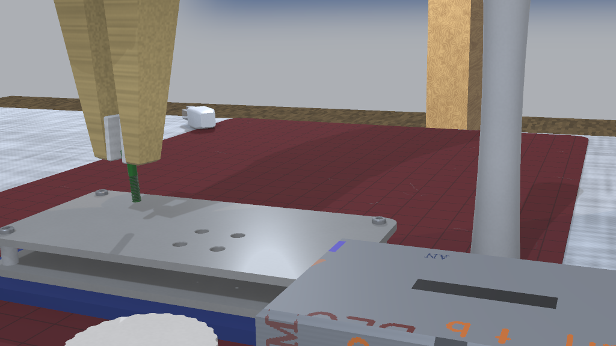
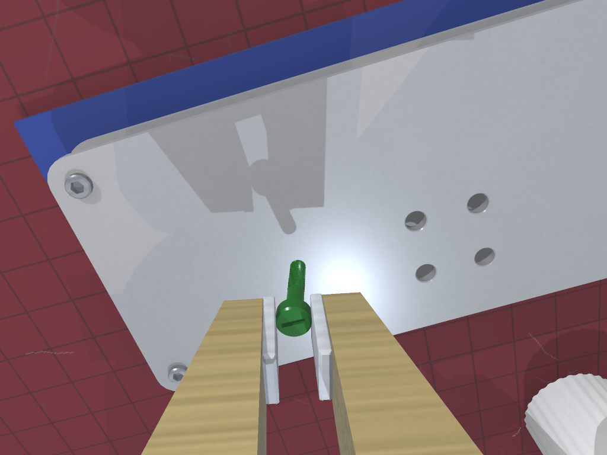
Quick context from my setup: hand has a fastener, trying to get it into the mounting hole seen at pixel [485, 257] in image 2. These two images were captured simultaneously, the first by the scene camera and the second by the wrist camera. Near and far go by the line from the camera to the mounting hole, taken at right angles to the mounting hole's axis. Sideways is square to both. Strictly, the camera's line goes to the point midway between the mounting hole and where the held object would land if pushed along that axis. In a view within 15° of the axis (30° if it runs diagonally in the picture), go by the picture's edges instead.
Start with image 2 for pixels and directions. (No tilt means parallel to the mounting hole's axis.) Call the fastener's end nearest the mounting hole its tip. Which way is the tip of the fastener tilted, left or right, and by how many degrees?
Right, 5.1 degrees
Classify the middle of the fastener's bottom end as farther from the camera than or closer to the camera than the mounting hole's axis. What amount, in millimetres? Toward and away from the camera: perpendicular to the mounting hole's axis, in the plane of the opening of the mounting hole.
closer, 21 mm
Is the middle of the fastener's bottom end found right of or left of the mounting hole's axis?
left
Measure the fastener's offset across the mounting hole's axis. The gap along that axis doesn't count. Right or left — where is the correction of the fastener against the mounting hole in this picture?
Right
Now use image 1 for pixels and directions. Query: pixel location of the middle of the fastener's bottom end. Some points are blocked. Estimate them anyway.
[136, 201]
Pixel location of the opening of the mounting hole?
[217, 248]
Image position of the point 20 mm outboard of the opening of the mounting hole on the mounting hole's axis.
[213, 182]
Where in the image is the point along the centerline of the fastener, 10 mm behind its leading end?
[132, 171]
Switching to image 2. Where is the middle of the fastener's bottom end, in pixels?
[298, 266]
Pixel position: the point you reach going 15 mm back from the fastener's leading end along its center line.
[294, 314]
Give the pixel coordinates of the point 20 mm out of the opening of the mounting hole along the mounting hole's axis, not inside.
[534, 313]
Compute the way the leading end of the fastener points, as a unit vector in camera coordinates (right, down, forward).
[0.03, -0.43, 0.90]
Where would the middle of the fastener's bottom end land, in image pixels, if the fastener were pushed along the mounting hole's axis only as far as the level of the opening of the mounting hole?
[296, 248]
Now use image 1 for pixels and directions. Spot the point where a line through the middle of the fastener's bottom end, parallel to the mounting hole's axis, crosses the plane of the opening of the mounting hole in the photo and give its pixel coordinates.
[138, 222]
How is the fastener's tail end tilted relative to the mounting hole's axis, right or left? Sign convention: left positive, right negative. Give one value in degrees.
3.8
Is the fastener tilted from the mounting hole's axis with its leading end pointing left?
no
